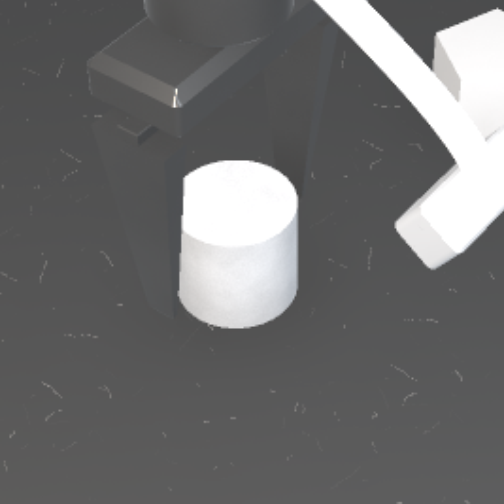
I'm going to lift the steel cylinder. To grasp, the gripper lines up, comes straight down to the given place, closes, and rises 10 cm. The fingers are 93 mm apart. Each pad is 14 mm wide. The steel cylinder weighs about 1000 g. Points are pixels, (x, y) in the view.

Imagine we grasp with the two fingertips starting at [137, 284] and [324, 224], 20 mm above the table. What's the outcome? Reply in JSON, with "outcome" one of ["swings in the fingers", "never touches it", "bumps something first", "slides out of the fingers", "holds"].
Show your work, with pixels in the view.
Way in: clear.
The fingers overlap it by 32 mm from their tips.
Width at the pads: 56 mm
Once gripped, the pads press on it head-on.
Weight: about 1000 g
Center of mass: [235, 243], 0 mm horizontally from the middle of where it's gripped
The pads can hold that.
Answer: {"outcome": "holds"}
